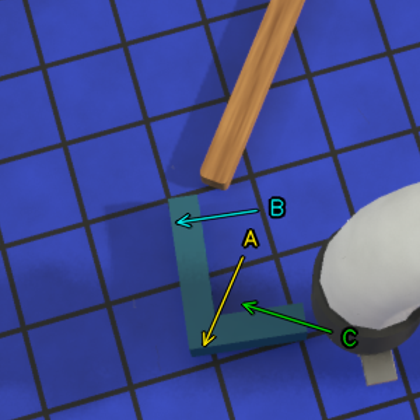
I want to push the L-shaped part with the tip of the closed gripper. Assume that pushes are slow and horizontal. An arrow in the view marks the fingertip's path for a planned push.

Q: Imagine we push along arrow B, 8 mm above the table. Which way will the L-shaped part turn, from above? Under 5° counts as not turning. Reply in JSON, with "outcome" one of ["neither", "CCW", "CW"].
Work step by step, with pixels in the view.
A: The push goes from (257, 210) to (178, 222).
In the view, it goes mostly left.
The center of mass is at (218, 294).
The push's line passes above the center of mass.
Pushing left, above the center of mass, turns it counterclockwise.
Answer: {"outcome": "CCW"}
